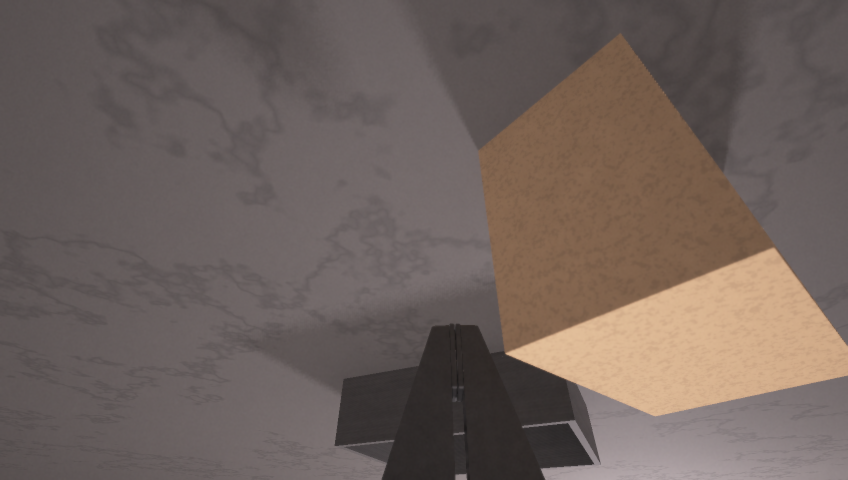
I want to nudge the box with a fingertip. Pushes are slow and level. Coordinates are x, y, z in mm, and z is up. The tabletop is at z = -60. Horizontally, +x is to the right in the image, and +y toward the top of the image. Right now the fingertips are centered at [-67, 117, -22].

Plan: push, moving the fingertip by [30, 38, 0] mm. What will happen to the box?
It slides, and turns clockwise by about 15° (seen from above).

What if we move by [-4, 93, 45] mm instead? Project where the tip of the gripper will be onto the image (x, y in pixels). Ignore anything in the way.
[512, 328]
